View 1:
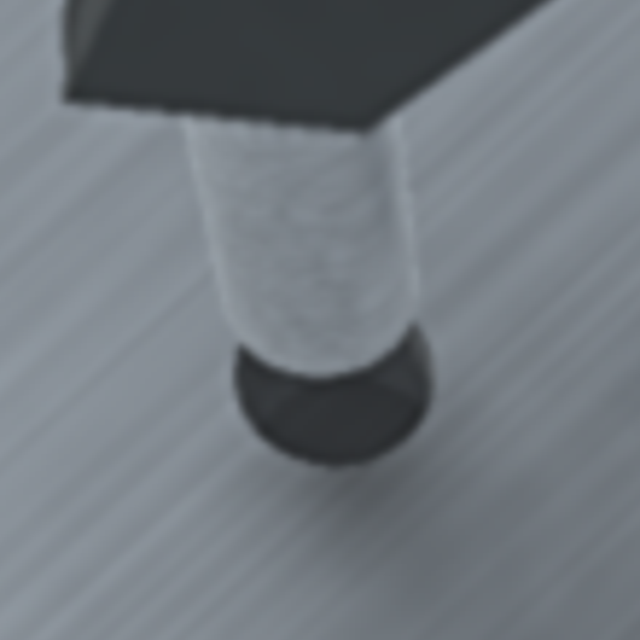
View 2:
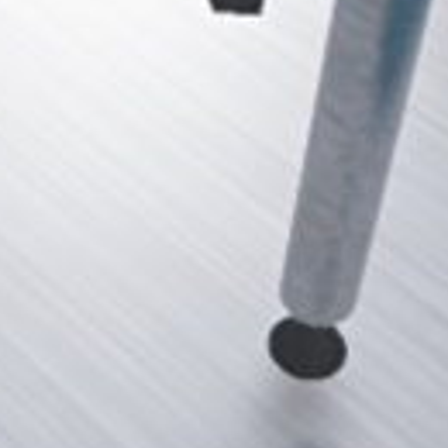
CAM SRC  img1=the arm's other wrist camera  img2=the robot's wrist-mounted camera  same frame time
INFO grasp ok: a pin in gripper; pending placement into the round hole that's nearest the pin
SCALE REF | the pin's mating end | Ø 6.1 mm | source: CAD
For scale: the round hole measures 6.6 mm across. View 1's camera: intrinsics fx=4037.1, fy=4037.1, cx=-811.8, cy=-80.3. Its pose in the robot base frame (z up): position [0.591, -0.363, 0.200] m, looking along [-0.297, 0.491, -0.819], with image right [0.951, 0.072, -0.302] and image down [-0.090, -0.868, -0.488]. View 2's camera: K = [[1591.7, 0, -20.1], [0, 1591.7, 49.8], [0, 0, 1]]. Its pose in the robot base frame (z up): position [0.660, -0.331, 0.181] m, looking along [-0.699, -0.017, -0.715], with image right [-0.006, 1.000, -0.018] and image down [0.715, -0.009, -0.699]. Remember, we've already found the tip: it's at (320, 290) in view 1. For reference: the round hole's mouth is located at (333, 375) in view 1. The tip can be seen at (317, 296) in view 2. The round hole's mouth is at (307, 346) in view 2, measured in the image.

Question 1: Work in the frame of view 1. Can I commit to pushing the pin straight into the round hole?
Yes. It's lined up and straight, so slide it straight in.
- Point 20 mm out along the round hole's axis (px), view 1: (286, 107)
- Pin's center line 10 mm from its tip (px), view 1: (297, 154)
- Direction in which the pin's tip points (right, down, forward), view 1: [0.30, 0.48, 0.82]
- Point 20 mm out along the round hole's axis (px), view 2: (342, 192)
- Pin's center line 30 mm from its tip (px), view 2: (376, 28)
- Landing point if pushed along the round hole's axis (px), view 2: (305, 347)
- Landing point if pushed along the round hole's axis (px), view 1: (335, 378)
